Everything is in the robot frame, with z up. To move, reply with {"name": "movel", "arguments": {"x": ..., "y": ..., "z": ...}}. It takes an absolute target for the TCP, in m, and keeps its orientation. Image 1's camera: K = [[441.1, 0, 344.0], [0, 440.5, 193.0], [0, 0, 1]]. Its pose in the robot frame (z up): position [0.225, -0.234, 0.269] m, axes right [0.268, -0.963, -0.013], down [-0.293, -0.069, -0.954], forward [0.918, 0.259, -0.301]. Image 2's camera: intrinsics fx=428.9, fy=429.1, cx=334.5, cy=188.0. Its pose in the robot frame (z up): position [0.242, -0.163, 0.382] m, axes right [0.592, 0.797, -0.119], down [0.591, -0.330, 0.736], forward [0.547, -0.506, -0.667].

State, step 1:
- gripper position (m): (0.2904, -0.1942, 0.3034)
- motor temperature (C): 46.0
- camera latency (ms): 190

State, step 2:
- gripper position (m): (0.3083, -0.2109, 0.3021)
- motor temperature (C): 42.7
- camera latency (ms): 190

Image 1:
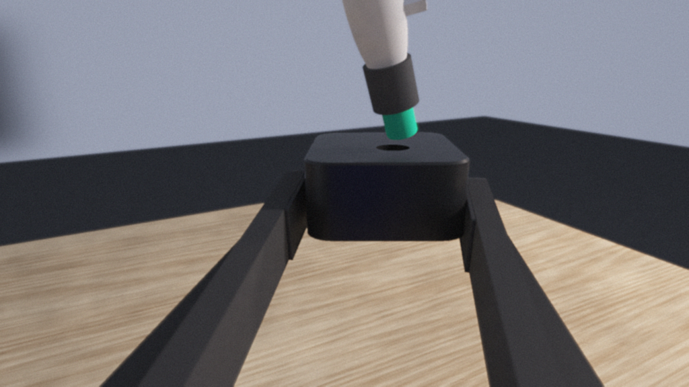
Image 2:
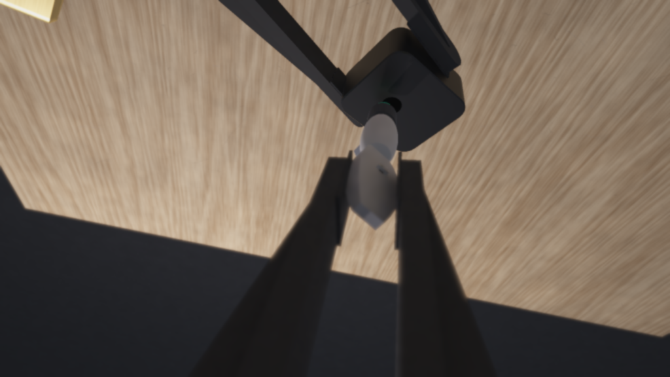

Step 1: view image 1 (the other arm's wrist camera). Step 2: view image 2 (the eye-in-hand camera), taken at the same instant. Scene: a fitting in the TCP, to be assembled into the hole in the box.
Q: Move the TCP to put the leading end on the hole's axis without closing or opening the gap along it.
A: {"name": "movel", "arguments": {"x": 0.3102, "y": -0.2086, "z": 0.3021}}
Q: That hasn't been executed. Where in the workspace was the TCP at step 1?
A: (0.2904, -0.1942, 0.3034)
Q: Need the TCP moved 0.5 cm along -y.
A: {"name": "movel", "arguments": {"x": 0.3083, "y": -0.2159, "z": 0.3021}}
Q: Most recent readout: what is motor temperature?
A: 42.7 C
